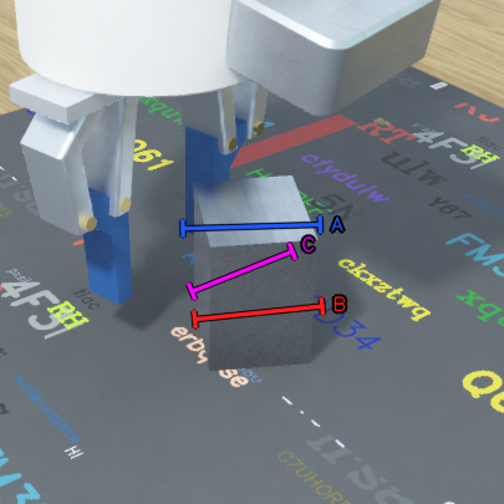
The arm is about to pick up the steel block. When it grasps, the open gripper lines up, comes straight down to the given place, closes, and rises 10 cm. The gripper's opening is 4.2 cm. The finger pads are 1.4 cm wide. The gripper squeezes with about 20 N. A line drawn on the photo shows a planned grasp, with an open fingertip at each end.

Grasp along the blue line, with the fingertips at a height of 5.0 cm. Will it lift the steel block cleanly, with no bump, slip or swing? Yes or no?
No
